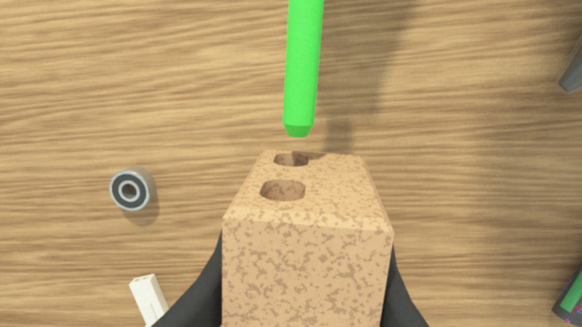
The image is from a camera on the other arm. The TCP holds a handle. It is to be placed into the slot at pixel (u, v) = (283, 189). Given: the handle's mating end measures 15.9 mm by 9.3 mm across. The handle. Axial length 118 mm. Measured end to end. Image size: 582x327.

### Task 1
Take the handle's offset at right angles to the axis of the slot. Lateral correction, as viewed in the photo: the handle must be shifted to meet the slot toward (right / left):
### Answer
Left
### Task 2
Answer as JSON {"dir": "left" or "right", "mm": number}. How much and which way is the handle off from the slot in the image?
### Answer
{"dir": "right", "mm": 3.0}
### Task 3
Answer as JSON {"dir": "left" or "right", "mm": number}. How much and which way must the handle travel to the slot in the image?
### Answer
{"dir": "left", "mm": 3.0}
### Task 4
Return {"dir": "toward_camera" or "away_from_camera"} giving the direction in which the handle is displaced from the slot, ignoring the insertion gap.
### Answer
{"dir": "away_from_camera"}
